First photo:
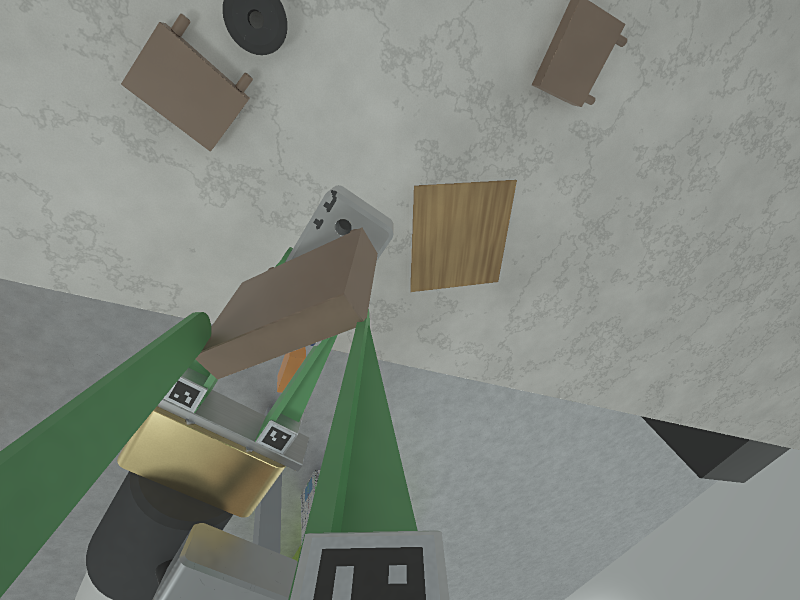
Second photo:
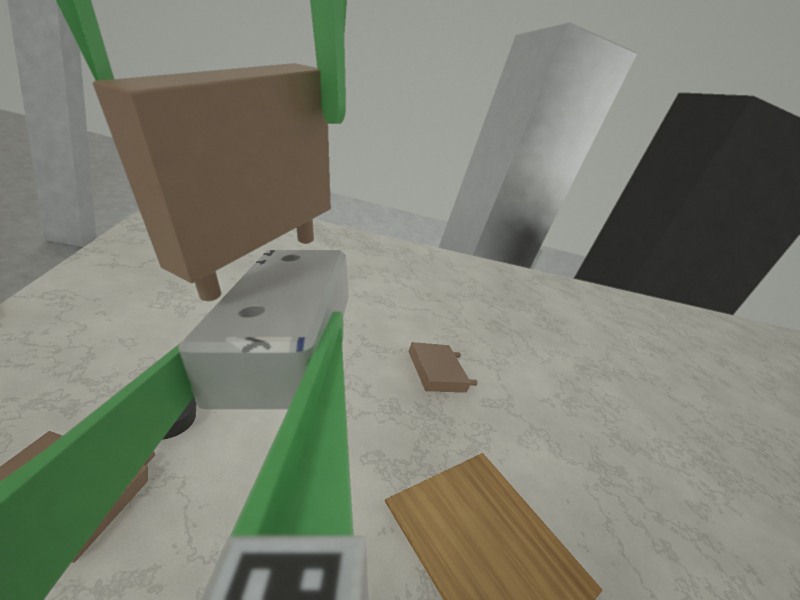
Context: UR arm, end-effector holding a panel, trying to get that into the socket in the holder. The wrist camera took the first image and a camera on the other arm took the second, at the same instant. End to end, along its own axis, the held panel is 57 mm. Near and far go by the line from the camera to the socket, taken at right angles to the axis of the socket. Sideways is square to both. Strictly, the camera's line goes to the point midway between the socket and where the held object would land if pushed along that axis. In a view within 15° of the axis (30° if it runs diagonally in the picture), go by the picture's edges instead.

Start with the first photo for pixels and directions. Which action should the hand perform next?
Swing the panel's rear end 2° right and 12° up in the image, pivoting on its leading end. Turn it 29° counterclockwise, as seen from its rear end. Shift the panel 0.8 mm right and 6.8 mm down in the image. Then guide it straight in.
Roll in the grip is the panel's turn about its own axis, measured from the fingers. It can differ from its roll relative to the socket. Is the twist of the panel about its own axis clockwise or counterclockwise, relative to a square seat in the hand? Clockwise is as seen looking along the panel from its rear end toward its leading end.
Counterclockwise
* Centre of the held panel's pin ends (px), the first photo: (314, 254)
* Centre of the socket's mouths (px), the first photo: (318, 266)
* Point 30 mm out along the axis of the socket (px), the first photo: (304, 291)
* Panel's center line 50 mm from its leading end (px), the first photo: (281, 326)
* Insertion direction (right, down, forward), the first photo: [-0.01, -0.40, 0.92]
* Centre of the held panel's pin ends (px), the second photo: (263, 265)
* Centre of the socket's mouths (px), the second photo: (274, 280)
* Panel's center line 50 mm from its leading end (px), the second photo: (237, 105)
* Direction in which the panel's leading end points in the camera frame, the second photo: [-0.08, 0.78, 0.62]
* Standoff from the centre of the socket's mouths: 3.5 mm
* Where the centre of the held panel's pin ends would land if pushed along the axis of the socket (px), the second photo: (265, 274)
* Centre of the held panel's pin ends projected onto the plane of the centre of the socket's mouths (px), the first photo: (315, 252)
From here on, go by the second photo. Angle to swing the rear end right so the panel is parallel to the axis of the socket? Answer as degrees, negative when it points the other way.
-1
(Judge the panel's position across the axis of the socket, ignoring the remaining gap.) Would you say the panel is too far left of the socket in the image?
Yes
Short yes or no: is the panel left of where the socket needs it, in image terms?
Yes
